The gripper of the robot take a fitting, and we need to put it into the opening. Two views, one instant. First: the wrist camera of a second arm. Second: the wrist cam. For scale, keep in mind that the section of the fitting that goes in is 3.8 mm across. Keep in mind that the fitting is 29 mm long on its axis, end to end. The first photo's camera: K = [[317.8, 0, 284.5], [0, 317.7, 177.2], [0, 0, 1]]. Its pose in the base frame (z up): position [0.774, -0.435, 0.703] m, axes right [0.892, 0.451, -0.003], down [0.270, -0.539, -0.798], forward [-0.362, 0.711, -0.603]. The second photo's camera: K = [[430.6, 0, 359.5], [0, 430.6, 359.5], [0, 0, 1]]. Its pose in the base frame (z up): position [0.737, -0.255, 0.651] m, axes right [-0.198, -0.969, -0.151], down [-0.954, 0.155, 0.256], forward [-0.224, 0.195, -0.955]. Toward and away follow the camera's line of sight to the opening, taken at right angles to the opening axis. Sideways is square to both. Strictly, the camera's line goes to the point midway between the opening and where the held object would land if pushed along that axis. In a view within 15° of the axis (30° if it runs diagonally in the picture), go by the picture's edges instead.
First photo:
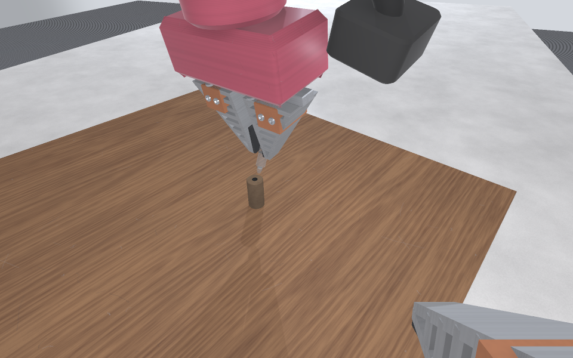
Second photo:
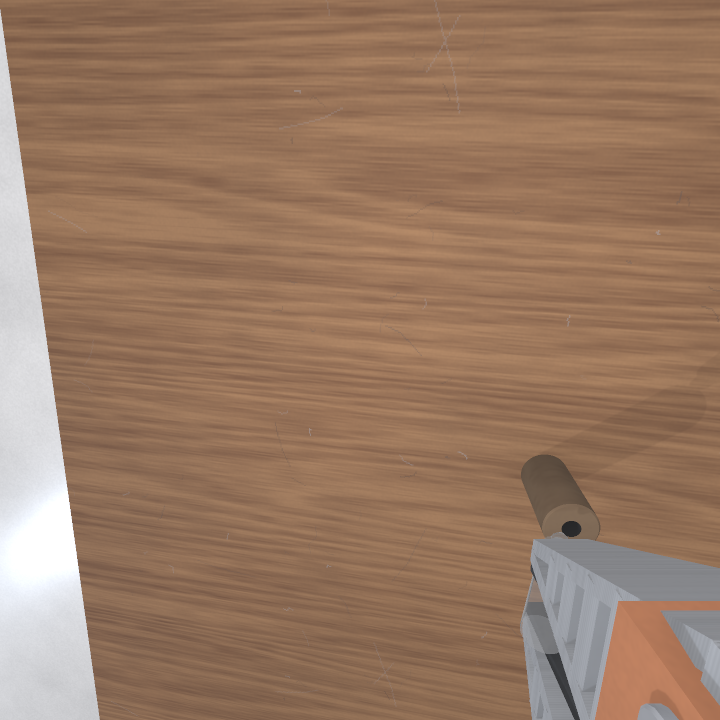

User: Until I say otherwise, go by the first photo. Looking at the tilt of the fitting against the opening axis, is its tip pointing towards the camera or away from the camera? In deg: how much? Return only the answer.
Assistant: towards, 14 degrees
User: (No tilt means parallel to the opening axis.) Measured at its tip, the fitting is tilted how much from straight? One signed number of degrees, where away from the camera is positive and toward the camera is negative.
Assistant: -14°
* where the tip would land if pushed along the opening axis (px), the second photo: [555, 523]
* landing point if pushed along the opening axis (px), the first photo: [258, 177]
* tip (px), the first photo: [258, 173]
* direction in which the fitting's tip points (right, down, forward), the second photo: [0.50, -0.20, 0.84]
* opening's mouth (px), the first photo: [254, 179]
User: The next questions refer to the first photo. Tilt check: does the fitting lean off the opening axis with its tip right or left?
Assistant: left
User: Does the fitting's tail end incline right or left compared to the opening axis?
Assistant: right
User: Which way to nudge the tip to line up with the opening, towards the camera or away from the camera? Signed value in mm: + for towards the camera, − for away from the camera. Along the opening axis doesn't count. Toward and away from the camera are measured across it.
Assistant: +1.8
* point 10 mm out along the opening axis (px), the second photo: [586, 559]
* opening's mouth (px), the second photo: [571, 528]
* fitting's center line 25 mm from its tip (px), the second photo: [545, 615]
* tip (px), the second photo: [561, 535]
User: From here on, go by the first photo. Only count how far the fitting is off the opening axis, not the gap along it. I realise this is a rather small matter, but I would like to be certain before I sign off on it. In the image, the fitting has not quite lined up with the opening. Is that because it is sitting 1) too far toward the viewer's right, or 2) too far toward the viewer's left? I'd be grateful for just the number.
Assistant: 1
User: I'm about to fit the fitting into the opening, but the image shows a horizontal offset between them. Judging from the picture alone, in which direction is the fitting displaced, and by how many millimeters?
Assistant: Right, 3.2 mm.
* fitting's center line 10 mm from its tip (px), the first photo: [261, 160]
